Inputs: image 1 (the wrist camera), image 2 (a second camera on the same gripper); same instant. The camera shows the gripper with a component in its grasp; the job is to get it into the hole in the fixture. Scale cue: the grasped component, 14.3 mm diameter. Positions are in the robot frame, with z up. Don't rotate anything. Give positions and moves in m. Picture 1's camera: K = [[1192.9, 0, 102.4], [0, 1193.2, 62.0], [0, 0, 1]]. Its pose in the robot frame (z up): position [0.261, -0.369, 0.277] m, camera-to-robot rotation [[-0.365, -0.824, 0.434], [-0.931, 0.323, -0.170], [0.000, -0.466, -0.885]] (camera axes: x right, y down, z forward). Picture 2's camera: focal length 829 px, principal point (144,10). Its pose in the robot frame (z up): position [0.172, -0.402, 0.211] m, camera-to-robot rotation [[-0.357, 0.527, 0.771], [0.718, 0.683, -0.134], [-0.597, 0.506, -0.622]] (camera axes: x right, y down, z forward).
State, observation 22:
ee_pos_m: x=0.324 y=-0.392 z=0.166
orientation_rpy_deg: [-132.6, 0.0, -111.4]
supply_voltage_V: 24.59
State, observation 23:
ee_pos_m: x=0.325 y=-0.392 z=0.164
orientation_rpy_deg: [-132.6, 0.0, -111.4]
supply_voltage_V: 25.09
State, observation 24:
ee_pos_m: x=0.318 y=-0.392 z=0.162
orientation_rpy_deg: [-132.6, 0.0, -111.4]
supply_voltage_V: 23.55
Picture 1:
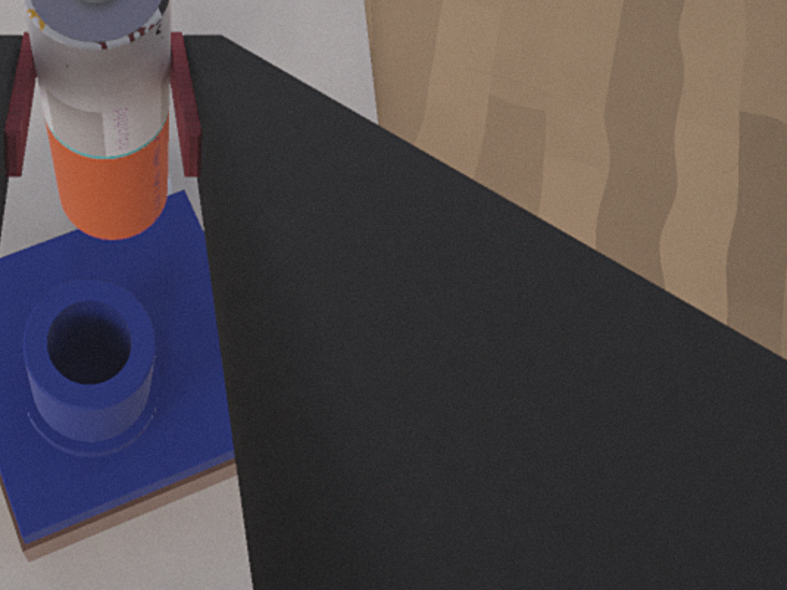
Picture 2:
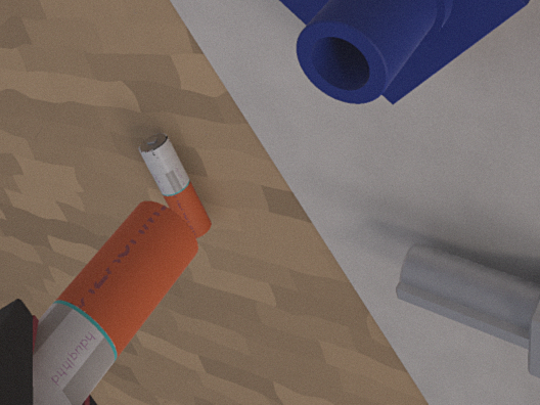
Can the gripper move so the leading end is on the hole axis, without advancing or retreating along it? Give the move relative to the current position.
x=-0.002 y=0.005 z=0.000
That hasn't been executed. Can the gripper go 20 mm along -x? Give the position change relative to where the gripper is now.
x=-0.020 y=0.000 z=0.000
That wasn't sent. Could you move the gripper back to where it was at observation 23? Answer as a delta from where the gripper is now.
x=0.007 y=0.000 z=0.002
